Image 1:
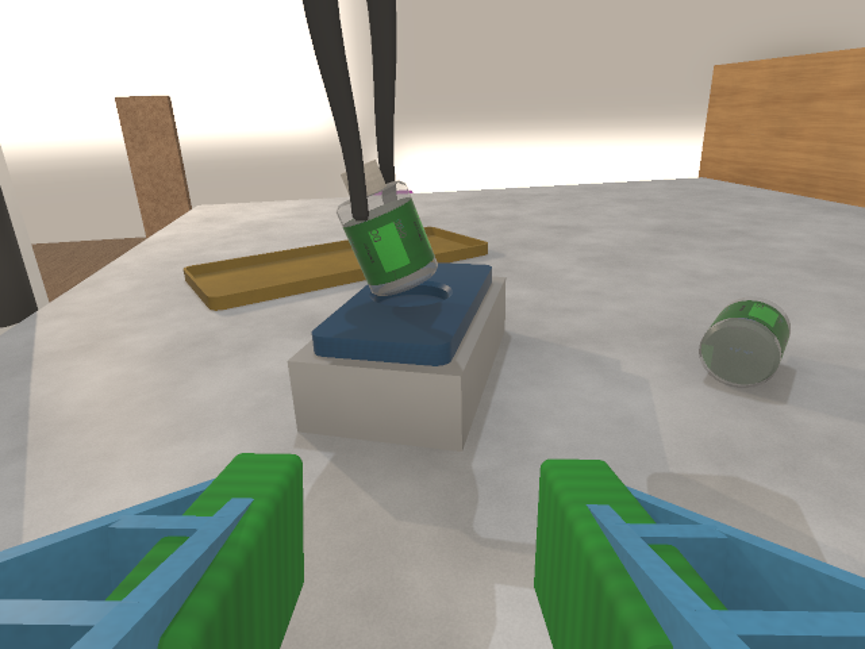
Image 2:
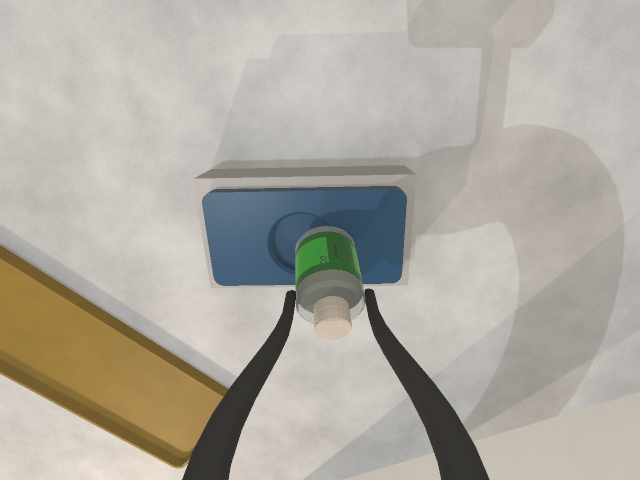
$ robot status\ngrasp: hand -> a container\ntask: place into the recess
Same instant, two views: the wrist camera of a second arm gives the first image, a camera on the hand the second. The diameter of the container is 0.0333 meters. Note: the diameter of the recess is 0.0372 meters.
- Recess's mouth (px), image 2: (302, 244)
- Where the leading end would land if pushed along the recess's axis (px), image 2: (325, 241)
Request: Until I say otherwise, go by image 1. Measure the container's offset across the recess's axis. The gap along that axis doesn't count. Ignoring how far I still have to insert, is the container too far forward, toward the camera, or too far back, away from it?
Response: It's too far forward.
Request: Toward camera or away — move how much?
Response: 13.8 mm away from the camera.
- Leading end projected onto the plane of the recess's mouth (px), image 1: (407, 302)
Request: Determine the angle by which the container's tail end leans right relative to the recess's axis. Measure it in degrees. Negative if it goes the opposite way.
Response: -19
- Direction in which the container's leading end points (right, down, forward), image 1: [0.36, 0.87, 0.33]
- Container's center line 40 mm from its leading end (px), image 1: (372, 200)
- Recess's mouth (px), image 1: (411, 292)
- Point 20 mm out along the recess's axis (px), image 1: (409, 253)
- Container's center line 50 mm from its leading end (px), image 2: (332, 319)
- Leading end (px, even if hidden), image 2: (324, 247)
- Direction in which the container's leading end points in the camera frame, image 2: [-0.07, -0.65, 0.76]
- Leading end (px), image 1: (406, 281)
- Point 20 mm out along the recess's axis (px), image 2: (299, 258)
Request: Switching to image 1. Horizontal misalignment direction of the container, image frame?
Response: left
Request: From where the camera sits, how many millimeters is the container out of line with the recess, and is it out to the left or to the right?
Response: 2.1 mm, to the left
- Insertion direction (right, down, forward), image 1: [0.03, 0.93, 0.37]
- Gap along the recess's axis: 10.0 mm
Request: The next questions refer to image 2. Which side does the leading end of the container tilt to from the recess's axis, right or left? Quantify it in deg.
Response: Left, 7°
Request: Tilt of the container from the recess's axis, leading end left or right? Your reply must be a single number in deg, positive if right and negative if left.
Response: -7
